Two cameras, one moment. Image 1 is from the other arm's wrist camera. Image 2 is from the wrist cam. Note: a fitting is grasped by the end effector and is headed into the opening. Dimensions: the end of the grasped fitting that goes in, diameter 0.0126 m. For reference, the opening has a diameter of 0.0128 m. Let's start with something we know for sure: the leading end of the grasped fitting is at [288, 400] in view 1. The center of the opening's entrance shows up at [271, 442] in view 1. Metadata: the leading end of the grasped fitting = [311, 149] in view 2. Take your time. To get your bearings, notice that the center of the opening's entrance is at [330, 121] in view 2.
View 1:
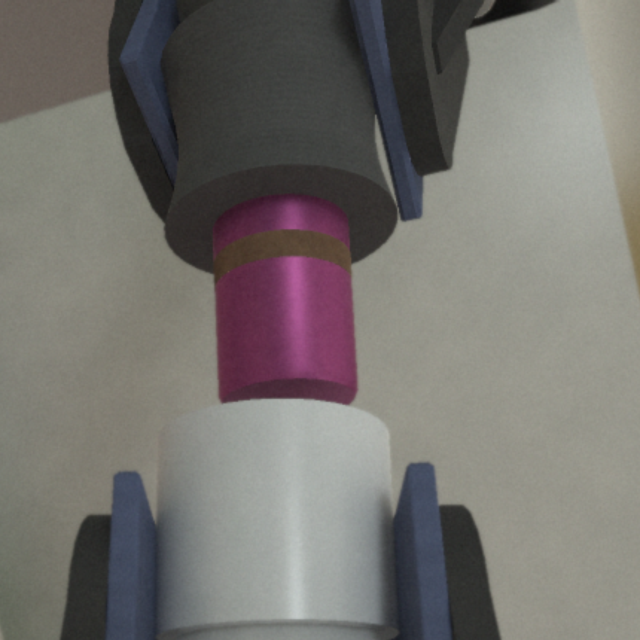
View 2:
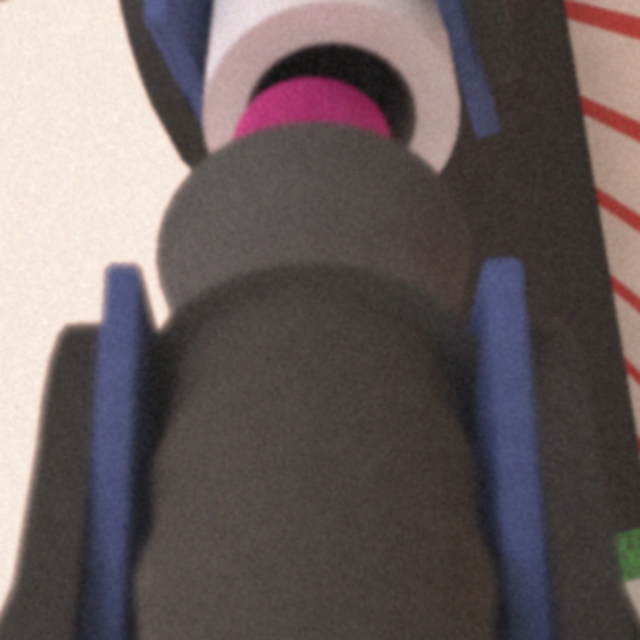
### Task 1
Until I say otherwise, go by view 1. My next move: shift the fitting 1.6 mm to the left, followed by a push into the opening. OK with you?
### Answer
No. Swing the fitting's rear end 3.7° away from the viewer, pivoting on its tip. Then make that move, and push it straight in.
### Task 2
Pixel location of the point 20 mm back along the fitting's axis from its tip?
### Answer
[278, 194]
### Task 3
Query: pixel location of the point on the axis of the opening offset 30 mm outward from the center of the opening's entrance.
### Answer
[264, 146]
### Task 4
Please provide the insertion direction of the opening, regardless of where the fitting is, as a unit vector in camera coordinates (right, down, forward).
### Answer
[0.01, 0.97, -0.22]
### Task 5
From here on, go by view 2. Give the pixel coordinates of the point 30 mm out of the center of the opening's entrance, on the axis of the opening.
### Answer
[339, 368]
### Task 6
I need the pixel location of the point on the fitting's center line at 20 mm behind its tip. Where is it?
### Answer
[312, 293]
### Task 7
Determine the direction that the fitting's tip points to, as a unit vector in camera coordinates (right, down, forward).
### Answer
[0.03, -0.62, 0.79]
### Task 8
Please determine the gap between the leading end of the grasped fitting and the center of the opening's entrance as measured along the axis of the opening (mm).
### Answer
3.7
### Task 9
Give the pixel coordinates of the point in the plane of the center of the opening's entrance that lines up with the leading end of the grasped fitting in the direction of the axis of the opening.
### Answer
[310, 124]
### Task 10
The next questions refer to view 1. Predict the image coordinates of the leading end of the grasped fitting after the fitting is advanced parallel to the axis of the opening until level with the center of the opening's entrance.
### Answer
[289, 440]
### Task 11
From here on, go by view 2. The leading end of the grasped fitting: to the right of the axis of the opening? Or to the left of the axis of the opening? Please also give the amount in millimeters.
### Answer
1.6 mm left
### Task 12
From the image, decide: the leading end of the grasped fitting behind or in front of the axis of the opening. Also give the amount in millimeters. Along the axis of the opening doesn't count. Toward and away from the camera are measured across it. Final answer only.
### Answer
0.2 mm behind
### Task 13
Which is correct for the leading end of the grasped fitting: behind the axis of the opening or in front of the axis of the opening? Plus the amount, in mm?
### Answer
0.2 mm behind
